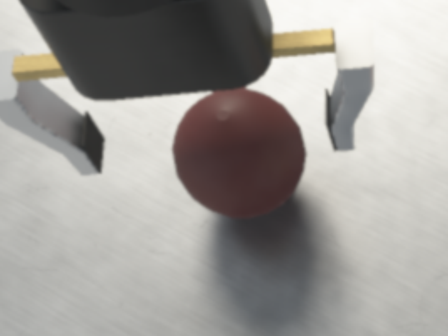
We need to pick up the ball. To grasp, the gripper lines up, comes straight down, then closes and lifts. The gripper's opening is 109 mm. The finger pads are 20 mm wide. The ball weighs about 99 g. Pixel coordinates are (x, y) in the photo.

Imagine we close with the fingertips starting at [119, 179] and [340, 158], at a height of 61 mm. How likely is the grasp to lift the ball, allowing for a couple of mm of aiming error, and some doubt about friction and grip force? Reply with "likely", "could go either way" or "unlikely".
unlikely
